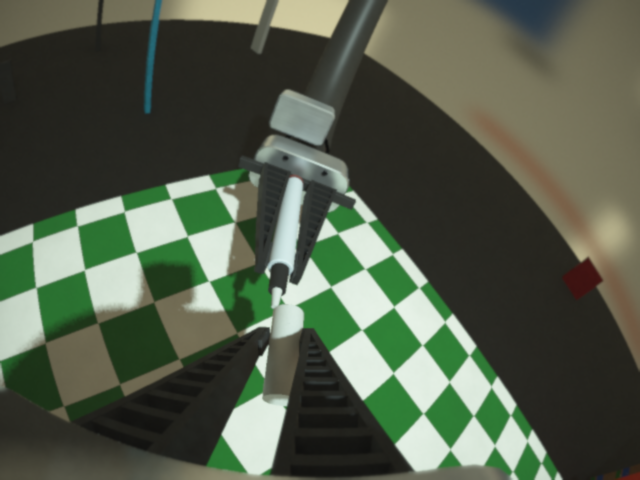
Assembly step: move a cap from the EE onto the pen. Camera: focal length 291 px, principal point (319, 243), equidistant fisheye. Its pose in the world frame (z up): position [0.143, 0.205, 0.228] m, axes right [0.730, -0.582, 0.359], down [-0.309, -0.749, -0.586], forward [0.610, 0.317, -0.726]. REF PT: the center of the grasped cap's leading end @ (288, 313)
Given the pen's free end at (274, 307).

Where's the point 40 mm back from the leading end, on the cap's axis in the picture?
(281, 388)
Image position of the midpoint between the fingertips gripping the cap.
(286, 334)
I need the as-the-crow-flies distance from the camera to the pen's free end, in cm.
14.3 cm
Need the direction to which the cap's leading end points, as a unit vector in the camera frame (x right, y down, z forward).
[0.01, -0.65, 0.76]
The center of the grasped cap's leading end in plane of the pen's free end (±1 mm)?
yes
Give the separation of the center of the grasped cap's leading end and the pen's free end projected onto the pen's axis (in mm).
0.1 mm
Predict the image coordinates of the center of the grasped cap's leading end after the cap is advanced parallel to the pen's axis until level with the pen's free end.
(288, 312)
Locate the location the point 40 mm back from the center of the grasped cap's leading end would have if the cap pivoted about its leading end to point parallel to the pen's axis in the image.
(281, 388)
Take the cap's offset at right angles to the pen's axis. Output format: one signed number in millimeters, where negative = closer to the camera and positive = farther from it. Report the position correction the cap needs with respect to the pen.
-3.4
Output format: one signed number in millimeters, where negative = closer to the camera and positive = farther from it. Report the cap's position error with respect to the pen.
3.4
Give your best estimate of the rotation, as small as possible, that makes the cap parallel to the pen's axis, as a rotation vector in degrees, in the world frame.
[0, 0, 0]
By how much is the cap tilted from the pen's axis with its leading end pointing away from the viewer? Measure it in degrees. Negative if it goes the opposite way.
0
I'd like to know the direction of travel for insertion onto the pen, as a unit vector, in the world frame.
[0.67, 0.72, -0.17]
